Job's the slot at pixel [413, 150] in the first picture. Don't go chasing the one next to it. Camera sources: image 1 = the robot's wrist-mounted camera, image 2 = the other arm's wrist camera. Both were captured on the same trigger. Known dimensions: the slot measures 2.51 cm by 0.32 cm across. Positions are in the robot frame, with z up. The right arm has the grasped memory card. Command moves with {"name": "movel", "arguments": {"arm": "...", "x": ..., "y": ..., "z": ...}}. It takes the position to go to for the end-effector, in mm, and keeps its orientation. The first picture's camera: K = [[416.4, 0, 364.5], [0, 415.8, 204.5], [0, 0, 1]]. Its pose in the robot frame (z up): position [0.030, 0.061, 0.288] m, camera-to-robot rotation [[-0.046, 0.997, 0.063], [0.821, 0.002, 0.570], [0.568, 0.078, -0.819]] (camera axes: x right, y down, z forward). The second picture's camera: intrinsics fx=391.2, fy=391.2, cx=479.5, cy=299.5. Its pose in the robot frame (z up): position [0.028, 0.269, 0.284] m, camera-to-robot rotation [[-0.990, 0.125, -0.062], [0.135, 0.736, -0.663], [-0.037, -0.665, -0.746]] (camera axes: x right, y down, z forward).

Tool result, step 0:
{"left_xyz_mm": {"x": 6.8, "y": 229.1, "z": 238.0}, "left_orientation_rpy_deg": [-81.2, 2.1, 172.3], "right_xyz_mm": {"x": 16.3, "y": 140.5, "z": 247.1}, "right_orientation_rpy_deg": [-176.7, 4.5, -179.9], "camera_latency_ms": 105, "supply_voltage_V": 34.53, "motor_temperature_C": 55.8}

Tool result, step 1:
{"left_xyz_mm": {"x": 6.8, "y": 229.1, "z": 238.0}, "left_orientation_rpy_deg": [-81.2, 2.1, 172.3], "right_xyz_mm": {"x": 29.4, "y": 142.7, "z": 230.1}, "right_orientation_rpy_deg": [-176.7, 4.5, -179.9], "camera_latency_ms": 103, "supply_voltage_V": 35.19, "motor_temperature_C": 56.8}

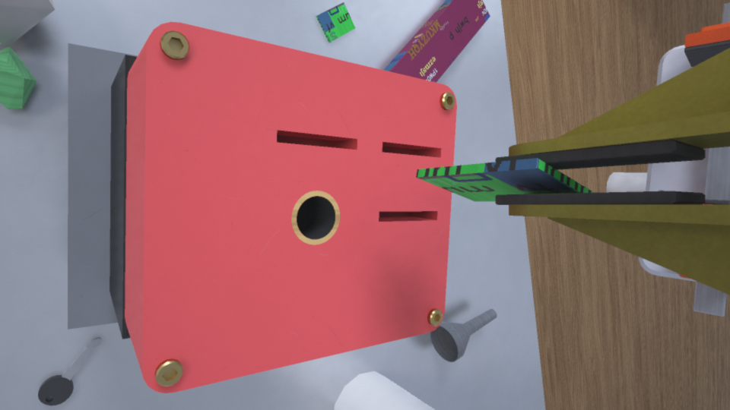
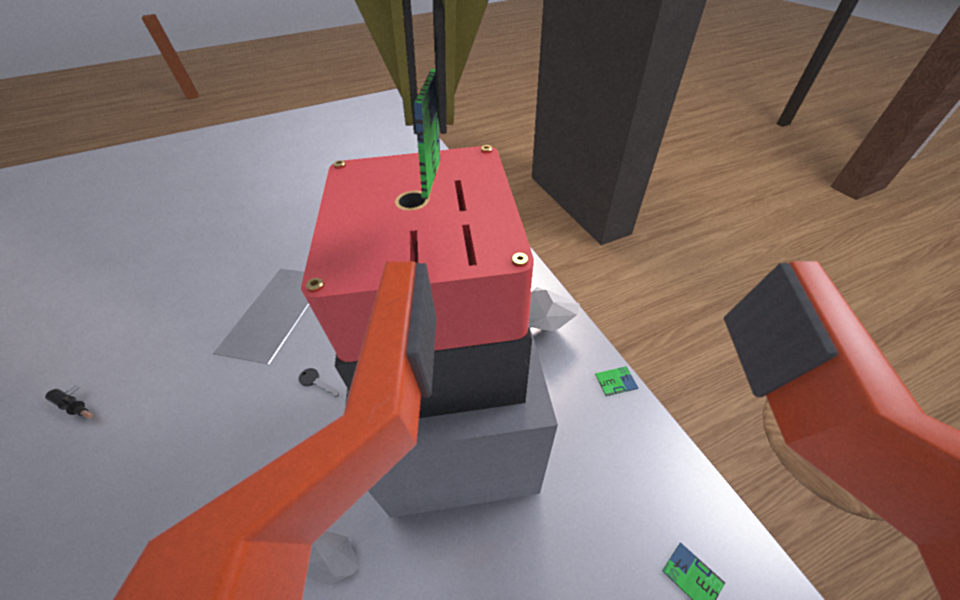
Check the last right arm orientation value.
[-176.7, 4.5, -179.9]

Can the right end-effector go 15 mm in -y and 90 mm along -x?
{"name": "movel", "arguments": {"arm": "right", "x": -60.6, "y": 127.7, "z": 230.1}}
